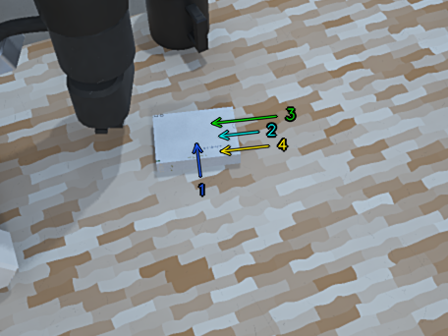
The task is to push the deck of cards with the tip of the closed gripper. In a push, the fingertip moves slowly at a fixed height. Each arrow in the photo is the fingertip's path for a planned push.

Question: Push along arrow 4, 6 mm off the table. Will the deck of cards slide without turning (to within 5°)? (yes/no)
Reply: no
